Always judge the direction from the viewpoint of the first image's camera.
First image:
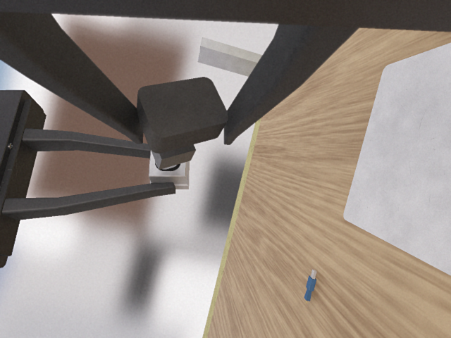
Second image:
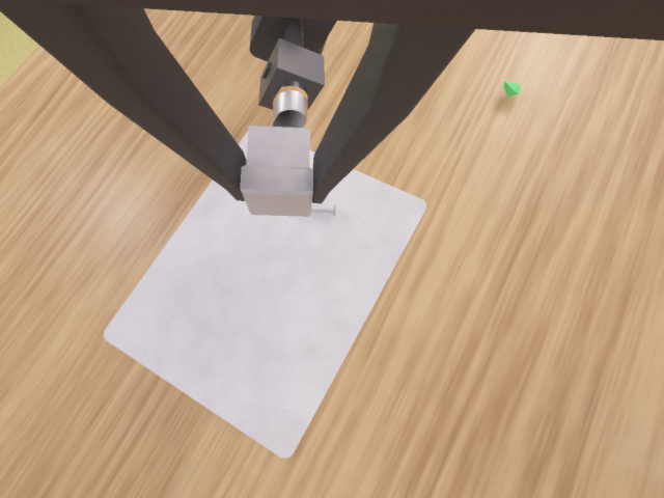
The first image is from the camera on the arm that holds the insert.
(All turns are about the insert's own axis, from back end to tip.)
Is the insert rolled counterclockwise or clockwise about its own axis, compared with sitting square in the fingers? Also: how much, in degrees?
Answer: Counterclockwise, 23 deg
